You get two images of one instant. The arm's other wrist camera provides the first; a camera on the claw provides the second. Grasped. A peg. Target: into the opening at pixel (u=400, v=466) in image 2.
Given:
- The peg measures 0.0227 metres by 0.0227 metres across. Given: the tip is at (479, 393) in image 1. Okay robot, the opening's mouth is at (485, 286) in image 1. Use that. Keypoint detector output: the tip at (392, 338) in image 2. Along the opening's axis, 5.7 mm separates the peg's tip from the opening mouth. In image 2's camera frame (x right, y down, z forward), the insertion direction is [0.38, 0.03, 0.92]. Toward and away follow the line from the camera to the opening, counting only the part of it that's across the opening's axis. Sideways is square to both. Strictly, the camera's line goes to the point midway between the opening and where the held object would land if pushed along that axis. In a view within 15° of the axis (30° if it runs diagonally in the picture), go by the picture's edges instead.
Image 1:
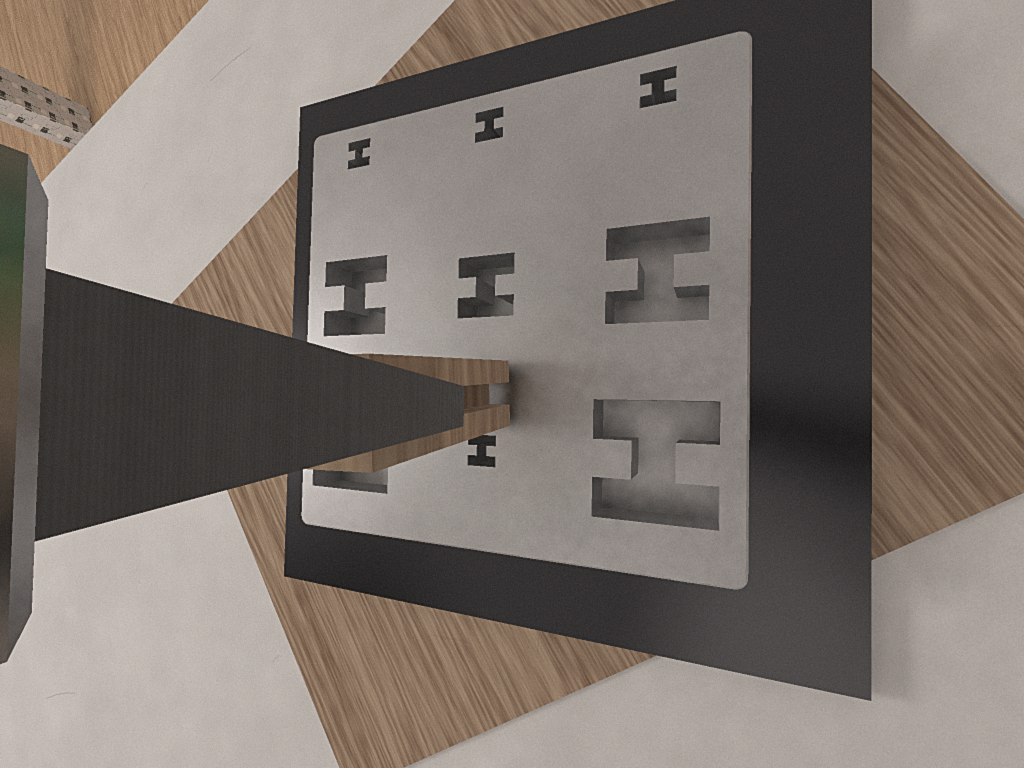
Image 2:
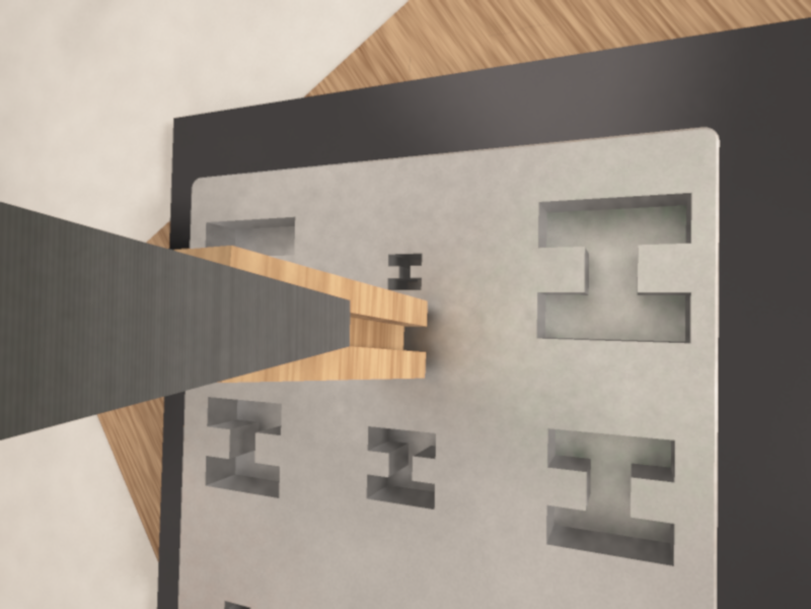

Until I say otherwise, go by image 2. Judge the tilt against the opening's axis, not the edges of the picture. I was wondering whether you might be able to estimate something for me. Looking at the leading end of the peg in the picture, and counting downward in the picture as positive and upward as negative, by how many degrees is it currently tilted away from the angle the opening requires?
+5°
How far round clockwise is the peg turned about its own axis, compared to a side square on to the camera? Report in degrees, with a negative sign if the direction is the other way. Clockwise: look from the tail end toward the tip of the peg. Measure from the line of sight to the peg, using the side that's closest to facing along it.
-5
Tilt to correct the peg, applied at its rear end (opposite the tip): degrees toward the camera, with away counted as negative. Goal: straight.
2°
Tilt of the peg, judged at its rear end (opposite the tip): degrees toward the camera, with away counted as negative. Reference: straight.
-2°
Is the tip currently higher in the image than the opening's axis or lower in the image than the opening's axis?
higher
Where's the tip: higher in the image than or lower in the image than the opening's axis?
higher
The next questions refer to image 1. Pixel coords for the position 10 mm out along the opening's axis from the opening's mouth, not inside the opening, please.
(473, 279)
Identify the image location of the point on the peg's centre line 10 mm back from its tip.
(467, 394)
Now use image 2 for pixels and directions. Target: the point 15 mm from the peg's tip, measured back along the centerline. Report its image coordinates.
(367, 335)
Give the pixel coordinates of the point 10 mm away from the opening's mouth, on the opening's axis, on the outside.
(387, 474)
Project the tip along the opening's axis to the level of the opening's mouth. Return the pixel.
(399, 338)
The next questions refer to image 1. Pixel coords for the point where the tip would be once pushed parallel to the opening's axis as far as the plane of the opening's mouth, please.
(486, 393)
